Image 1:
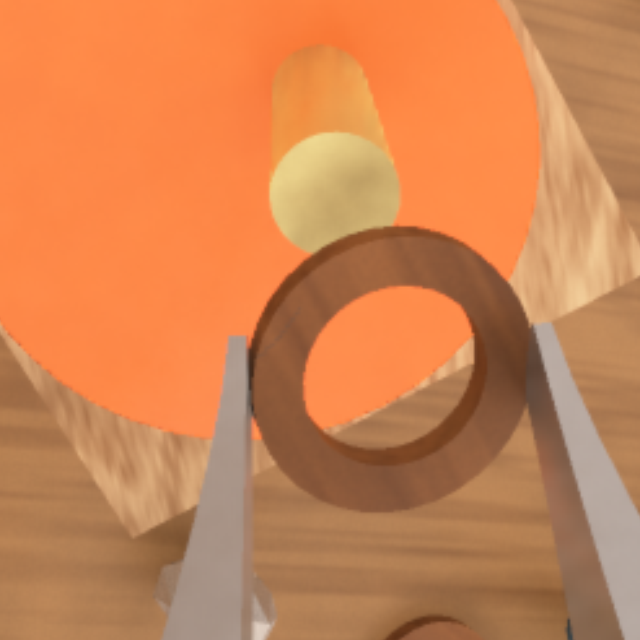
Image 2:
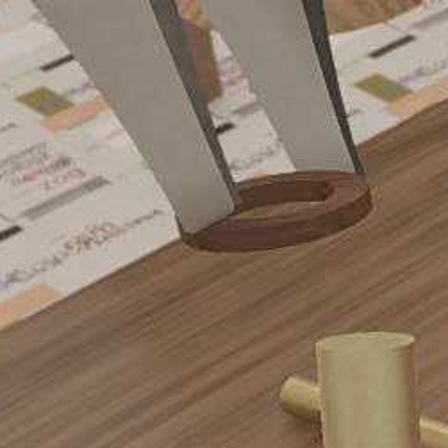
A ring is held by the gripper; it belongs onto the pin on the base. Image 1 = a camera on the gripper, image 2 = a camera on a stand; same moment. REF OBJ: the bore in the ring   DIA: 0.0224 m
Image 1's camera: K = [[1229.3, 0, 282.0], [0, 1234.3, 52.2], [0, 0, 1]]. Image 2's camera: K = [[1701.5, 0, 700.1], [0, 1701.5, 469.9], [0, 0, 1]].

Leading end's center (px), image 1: [386, 362]
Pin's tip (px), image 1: [335, 195]
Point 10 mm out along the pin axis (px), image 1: [338, 220]
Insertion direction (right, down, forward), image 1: [0.00, -0.20, 0.98]
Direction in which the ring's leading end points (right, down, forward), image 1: [-0.20, -0.18, 0.96]
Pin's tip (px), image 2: [365, 341]
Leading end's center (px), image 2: [277, 220]
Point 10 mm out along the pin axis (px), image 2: [361, 287]
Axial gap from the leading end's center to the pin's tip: 22.0 mm
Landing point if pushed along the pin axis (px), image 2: [287, 341]
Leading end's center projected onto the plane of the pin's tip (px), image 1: [372, 291]

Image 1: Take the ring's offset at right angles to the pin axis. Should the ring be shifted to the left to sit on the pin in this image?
Yes

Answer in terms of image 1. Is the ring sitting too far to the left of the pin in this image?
No

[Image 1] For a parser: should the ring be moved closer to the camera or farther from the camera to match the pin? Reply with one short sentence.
It should be moved closer to the camera.

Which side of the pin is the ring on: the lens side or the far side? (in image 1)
the far side

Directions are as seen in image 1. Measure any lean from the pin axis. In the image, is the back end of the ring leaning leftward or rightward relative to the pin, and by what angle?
Rightward, 12°
